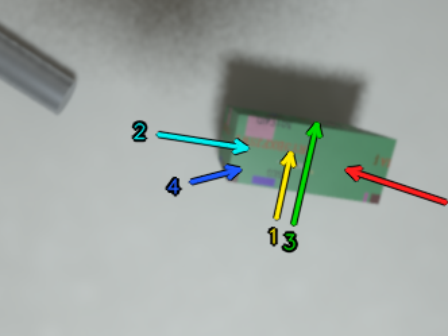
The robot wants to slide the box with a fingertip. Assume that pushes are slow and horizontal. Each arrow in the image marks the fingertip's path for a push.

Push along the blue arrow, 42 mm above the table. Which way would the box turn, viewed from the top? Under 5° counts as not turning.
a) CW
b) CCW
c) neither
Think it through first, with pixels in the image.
The push goes from (191, 181) to (238, 169).
In the image, it goes mostly right.
The center of mass is at (295, 150).
The push's line passes through the center of mass.
Pushing right, through the center of mass, slides it with almost no turn.
Answer: c
